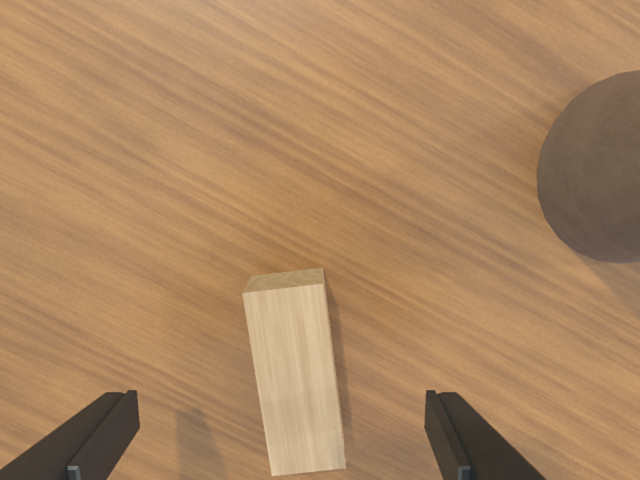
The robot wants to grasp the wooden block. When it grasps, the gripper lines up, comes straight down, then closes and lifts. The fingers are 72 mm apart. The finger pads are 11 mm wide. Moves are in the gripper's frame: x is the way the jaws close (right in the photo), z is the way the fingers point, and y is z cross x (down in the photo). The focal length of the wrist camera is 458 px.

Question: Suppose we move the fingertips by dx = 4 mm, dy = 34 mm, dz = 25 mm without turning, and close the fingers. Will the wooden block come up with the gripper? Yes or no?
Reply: No

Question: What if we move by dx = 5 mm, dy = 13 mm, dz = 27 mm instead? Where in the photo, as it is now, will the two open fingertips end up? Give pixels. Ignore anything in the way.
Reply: [192, 396] and [420, 397]

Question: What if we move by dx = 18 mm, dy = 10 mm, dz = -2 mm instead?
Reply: [211, 448] and [496, 449]

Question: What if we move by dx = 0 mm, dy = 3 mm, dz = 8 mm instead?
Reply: [152, 402] and [417, 402]
